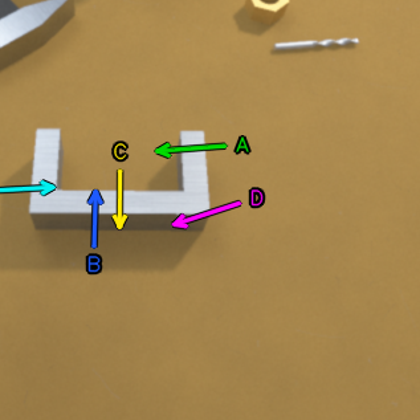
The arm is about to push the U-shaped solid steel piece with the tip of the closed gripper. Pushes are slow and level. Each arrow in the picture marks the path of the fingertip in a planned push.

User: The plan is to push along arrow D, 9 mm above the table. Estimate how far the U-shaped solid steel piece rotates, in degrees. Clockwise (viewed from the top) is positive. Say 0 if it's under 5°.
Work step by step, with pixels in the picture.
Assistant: The push goes from (239, 203) to (174, 224).
In the picture, it goes mostly left.
The center of mass is at (119, 192).
The push's line passes below the center of mass.
Pushing left, below the center of mass, turns it clockwise.
Answer: 10
